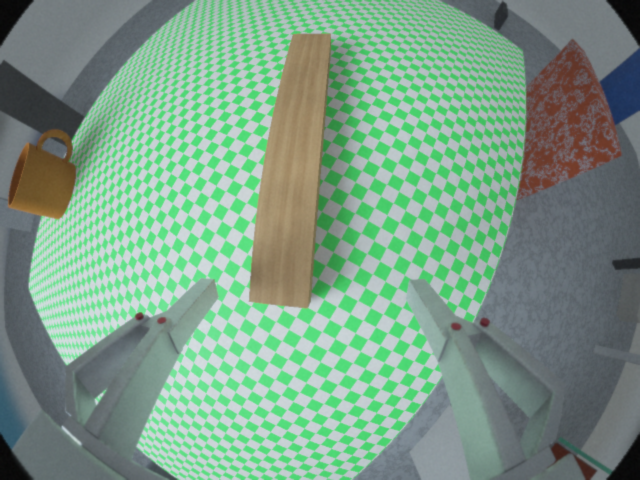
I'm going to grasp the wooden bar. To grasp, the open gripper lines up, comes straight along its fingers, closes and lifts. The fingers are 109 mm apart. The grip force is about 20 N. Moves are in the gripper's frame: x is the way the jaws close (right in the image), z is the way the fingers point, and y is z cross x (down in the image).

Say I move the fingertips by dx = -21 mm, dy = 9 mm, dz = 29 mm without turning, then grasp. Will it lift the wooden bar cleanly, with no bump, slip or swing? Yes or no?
Yes

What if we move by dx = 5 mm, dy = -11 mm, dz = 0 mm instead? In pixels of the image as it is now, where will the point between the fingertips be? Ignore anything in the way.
(318, 274)

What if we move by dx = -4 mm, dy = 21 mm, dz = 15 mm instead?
(306, 307)
